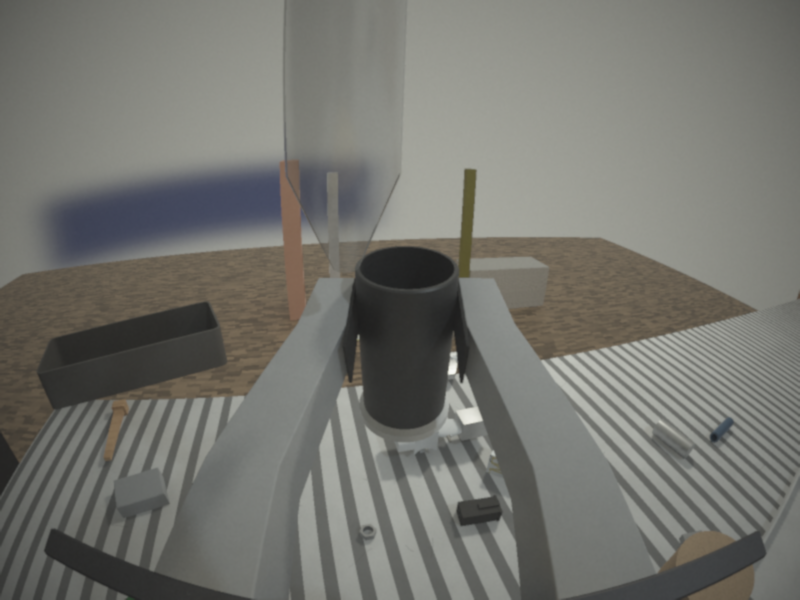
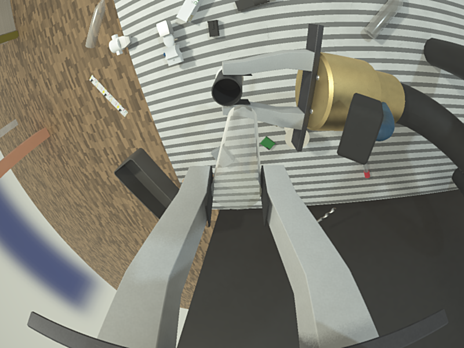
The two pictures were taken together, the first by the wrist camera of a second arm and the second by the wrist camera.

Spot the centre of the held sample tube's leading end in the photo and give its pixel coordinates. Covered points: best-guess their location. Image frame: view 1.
(345, 267)
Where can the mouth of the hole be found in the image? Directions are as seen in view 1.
(407, 265)
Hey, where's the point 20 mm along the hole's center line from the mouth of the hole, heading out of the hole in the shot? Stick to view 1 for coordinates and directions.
(408, 188)
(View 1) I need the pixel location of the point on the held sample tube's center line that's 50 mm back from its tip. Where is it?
(345, 21)
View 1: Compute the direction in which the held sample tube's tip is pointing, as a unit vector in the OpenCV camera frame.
[-0.03, 0.87, 0.48]
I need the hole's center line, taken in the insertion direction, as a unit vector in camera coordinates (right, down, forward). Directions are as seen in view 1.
[-0.01, 0.86, 0.52]
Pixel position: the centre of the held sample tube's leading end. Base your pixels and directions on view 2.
(243, 109)
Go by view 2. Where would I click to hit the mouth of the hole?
(226, 92)
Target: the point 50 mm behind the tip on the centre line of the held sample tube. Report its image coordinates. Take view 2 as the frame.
(240, 136)
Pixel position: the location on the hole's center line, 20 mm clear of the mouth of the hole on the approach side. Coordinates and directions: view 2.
(225, 99)
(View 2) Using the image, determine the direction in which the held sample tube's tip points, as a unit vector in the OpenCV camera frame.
[0.07, -0.60, 0.80]
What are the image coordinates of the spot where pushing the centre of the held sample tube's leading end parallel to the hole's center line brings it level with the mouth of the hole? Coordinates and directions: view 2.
(243, 106)
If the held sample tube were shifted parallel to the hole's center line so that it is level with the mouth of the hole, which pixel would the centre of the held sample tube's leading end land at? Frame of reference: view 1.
(347, 293)
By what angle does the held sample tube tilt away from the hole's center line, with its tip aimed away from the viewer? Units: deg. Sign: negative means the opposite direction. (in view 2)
1
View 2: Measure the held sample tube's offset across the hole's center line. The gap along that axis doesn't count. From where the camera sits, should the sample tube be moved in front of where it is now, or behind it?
in front
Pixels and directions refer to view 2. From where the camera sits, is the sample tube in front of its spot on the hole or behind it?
behind
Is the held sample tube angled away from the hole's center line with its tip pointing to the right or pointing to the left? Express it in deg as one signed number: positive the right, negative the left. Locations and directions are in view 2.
2
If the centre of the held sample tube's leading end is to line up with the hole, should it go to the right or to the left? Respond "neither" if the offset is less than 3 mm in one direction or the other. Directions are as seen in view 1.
right
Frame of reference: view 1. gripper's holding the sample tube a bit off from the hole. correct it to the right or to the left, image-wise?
to the right
